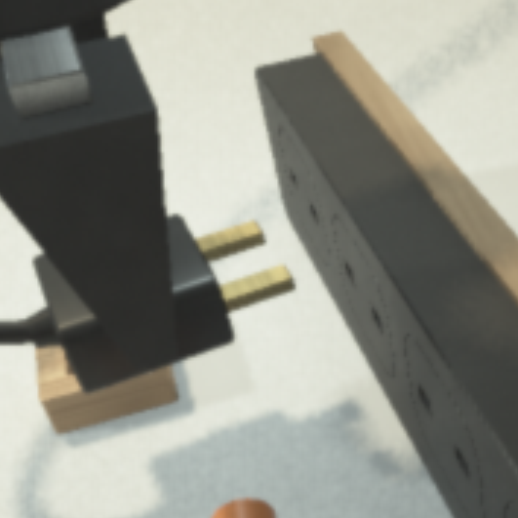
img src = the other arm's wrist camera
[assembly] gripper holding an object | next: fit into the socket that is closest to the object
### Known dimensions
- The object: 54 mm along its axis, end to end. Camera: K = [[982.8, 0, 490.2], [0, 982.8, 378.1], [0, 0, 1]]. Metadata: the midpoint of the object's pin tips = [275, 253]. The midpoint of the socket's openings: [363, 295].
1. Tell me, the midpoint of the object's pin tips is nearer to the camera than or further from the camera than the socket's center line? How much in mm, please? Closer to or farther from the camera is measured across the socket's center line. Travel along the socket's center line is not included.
Unclear from this view: somewhere between 8 mm nearer and 9 mm further. A closer look or another angle would help.
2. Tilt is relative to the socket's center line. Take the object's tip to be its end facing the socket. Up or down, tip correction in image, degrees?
Down 2°
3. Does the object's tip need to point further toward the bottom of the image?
Yes
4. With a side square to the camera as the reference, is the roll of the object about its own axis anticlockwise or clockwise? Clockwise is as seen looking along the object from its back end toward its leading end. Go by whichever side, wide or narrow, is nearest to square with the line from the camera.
Clockwise
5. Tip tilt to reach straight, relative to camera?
3° toward the camera.
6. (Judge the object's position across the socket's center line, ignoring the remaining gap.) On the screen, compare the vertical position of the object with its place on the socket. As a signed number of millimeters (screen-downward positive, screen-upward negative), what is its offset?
-17 mm
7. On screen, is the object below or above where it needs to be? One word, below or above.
above
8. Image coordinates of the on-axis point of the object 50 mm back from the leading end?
[74, 319]
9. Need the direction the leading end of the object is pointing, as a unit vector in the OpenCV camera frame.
[0.88, -0.35, 0.32]
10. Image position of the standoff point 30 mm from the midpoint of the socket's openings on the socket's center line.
[250, 329]
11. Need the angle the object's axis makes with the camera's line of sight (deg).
80°
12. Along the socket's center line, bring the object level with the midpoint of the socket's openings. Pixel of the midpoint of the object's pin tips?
[344, 234]
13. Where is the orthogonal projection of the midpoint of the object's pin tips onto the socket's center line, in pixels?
[295, 316]
